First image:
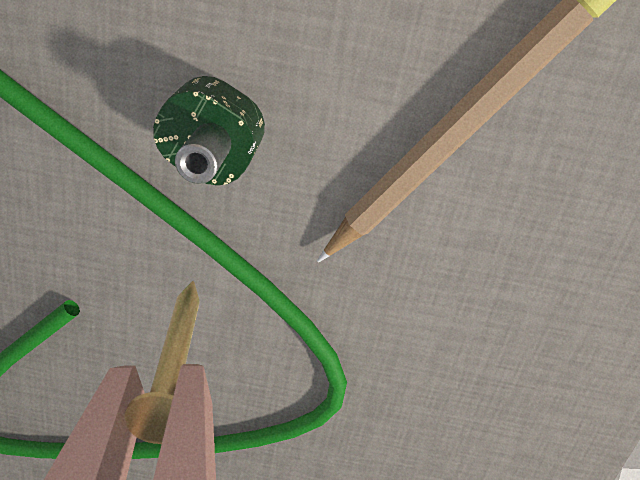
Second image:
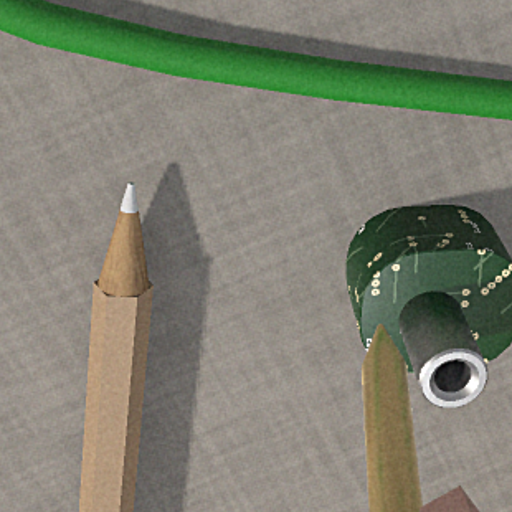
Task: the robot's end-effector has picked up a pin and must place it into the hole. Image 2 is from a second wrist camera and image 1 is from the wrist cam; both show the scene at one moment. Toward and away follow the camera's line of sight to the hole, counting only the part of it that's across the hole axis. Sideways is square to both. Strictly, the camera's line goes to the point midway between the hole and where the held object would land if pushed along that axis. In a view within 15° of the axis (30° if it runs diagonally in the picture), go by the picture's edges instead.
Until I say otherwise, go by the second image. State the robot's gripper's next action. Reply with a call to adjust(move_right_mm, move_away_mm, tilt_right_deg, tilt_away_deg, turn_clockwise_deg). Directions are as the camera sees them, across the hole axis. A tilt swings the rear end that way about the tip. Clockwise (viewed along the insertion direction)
adjust(6.7, 23.0, 8, -2, 0)
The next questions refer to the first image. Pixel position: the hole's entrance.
(195, 164)
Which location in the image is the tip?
(192, 282)
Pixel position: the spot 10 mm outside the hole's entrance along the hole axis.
(183, 181)
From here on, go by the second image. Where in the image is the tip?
(380, 326)
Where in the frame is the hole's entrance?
(454, 380)
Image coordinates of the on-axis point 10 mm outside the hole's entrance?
(471, 424)
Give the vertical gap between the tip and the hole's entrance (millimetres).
14.7 mm
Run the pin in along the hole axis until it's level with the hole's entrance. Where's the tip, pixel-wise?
(361, 266)
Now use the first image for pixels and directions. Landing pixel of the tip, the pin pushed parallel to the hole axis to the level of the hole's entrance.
(208, 251)
